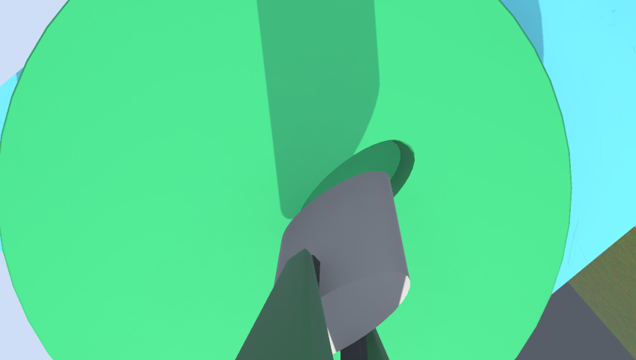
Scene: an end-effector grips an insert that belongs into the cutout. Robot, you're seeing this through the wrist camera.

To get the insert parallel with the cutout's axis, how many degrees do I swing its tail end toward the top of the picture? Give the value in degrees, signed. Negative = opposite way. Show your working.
Leading end at x=334, y=212
30 mm back along its center line: x=333, y=294
If it were straight, that would be at x=348, y=236
The difference has a component of 61.0 px toward the bottom of the picture
At about 5.73 px/mm, that's 61.0 / 5.73 = 10.6 mm
Its tail end leans asin(10.6 / 30) = 21° that way, so its leading end points toward the top of the picture
Final answer: 21

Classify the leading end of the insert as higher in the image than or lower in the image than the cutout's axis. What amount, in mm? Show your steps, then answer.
Leading end at x=334, y=212, cutout at x=355, y=191
Gap along the axis ≈ 8.0 mm
Pushed straight in, it lands at x=331, y=207
Its miss has a component of 15.6 px toward the bottom of the picture
Scale that way ≈ 4.21 px/mm
Offset = 15.6 / 4.21 = 3.7 mm
Final answer: 3.7 mm lower

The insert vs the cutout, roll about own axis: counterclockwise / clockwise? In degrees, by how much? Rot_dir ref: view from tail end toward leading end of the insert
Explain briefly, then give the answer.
Across its leading end, its midline runs from x=285, y=246 to x=386, y=175
Matched to the cutout, that would run from x=285, y=246 to x=386, y=175
So it's rolled about 0°
Final answer: 0°

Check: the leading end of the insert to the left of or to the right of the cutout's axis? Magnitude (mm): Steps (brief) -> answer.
Leading end at x=334, y=212, cutout at x=355, y=191
Gap along the axis ≈ 8.0 mm
Pushed straight in, it lands at x=331, y=207
Its miss has a component of 24.5 px left
Scale that way ≈ 4.21 px/mm
Offset = 24.5 / 4.21 = 5.8 mm
Final answer: 5.8 mm left

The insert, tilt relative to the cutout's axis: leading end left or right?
Right

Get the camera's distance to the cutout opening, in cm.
13.4 cm

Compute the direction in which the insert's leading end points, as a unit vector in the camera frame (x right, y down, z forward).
[0.03, -0.42, 0.91]
